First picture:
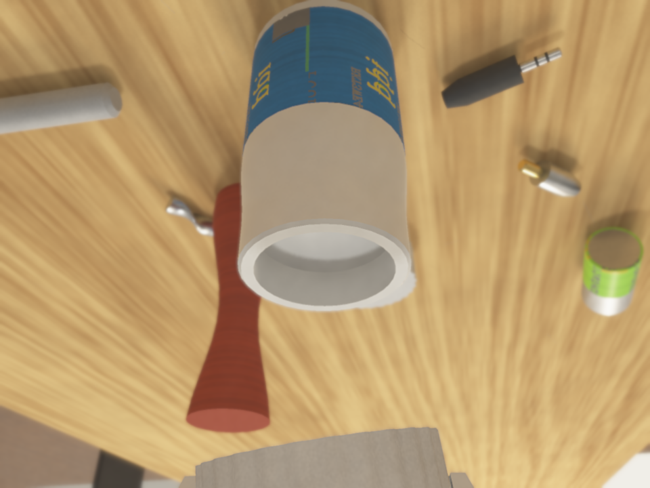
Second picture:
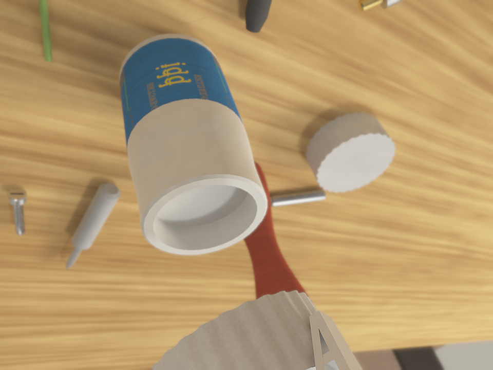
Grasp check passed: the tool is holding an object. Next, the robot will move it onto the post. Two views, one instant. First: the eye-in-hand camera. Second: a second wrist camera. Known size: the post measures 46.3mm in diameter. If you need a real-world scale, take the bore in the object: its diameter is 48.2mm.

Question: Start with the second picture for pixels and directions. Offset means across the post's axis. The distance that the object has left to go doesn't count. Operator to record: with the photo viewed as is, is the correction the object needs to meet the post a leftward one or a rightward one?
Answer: Rightward
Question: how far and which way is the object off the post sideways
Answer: 1.6 mm left
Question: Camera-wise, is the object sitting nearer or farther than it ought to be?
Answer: farther
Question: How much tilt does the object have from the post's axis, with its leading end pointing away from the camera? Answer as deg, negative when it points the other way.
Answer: -1
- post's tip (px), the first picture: (324, 273)
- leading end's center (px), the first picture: (318, 449)
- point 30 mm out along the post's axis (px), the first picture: (325, 382)
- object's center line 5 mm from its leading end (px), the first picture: (321, 473)
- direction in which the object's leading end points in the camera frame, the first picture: [-0.14, -0.90, 0.42]
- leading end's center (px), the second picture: (232, 345)
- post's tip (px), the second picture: (206, 220)
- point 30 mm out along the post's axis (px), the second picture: (225, 295)
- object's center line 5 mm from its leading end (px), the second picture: (240, 361)
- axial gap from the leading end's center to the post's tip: 45.4 mm
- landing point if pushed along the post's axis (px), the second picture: (202, 222)
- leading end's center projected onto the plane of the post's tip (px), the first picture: (318, 272)
